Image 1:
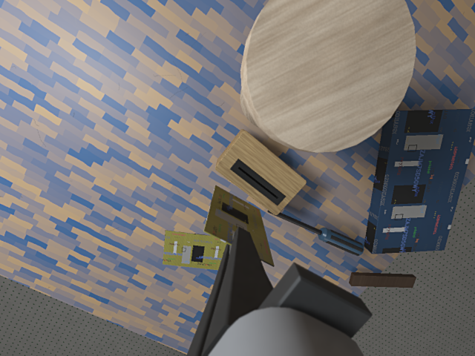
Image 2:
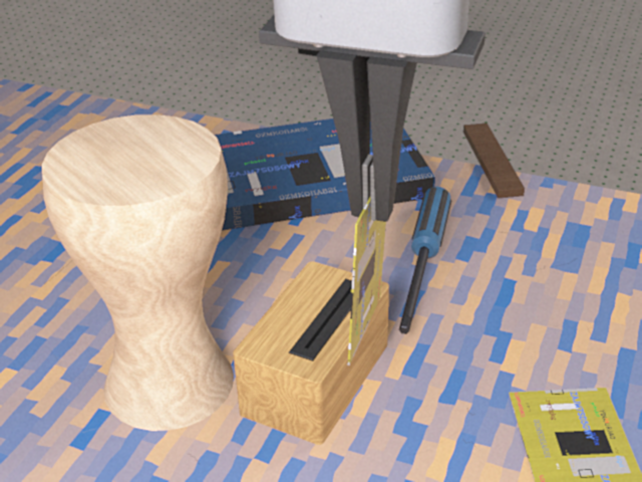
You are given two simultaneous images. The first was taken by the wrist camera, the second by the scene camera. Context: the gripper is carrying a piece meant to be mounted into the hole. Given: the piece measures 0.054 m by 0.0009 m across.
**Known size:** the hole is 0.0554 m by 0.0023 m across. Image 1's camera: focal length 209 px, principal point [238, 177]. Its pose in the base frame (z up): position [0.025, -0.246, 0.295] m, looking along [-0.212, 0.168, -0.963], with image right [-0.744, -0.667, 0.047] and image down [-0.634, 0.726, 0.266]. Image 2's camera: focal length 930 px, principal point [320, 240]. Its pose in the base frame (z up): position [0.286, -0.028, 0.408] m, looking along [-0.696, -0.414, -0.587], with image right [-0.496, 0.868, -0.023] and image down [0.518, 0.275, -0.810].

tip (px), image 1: [237, 197]
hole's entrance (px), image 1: [258, 183]
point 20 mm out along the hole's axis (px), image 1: [261, 189]
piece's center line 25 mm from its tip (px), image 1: [238, 208]
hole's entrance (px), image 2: [330, 316]
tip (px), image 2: [364, 330]
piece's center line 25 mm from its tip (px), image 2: [367, 293]
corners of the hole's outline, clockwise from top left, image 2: [350, 286], [353, 287], [308, 348], [304, 347]
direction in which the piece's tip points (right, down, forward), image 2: [-0.02, 0.80, 0.60]
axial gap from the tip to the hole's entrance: 7 mm
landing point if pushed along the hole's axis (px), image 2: [364, 340]
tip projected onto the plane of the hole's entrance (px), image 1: [237, 195]
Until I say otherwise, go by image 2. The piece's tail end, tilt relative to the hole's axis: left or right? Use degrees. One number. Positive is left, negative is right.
-3
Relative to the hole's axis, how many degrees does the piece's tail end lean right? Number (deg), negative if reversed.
+3
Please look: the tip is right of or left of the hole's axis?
right
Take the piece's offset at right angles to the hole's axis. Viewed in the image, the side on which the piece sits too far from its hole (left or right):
Right
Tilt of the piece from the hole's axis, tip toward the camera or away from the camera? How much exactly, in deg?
away, 1 deg
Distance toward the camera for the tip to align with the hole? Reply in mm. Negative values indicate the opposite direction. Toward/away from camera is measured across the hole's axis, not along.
-19
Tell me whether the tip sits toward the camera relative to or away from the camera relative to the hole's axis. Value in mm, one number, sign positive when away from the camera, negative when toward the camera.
-19
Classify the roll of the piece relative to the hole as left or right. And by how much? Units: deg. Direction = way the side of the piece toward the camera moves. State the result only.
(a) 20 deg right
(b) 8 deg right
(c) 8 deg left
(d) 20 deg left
b
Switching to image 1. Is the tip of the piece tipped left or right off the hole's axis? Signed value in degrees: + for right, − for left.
+2
